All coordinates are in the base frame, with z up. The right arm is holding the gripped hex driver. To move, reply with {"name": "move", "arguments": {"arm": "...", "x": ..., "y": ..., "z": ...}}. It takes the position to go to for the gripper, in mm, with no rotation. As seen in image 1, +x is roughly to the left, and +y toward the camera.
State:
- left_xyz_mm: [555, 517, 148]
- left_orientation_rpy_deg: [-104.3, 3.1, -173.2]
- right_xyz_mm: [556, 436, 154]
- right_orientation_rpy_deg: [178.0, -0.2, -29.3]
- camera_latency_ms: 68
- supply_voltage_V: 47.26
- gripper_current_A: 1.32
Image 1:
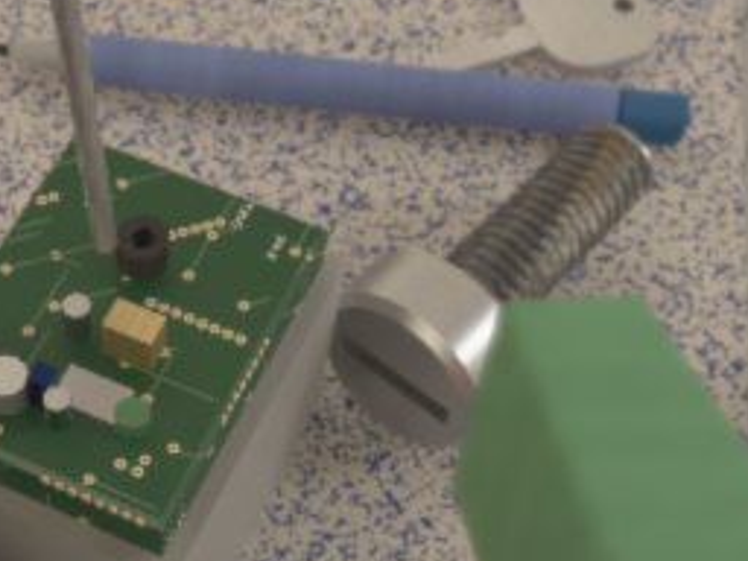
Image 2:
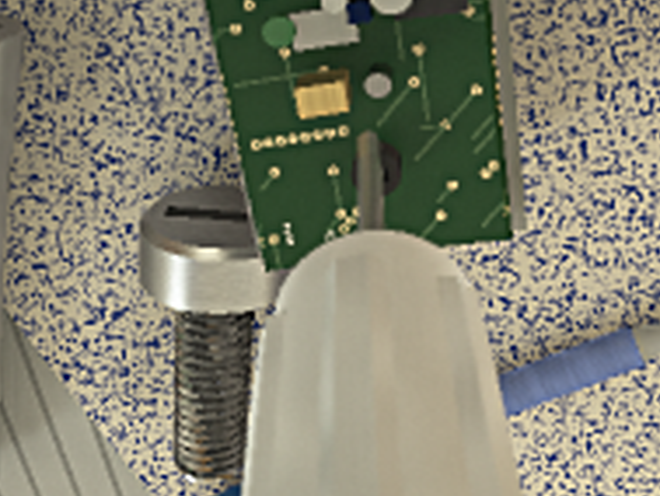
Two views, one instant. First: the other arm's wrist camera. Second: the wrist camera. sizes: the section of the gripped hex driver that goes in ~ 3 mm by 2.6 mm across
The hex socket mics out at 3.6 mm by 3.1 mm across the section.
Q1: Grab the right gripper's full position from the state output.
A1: [556, 436, 154]
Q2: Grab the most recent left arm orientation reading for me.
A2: [-104.3, 3.1, -173.2]
